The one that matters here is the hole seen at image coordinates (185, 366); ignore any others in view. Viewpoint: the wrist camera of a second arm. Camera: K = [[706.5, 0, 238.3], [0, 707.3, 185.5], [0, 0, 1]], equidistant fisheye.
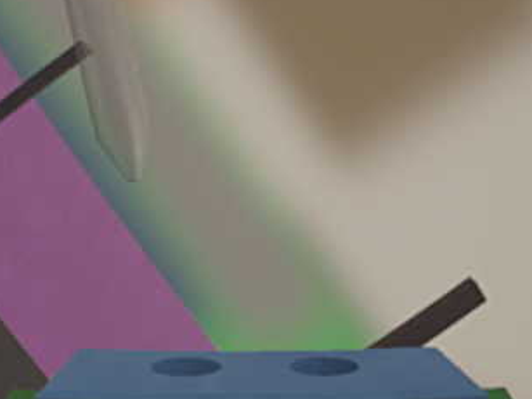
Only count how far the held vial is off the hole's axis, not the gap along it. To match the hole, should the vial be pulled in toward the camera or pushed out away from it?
Pulled in
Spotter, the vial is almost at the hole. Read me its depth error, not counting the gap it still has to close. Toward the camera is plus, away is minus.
-7.5 mm
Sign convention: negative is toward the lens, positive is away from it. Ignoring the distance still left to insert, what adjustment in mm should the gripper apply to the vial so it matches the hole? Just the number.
-7.5
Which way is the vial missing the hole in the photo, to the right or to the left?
It's missing it to the left.
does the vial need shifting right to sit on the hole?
yes
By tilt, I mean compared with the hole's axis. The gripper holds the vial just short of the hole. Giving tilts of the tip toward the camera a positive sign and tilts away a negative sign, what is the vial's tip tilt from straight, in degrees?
-7°
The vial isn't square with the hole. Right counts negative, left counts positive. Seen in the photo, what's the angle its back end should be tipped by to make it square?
-13°
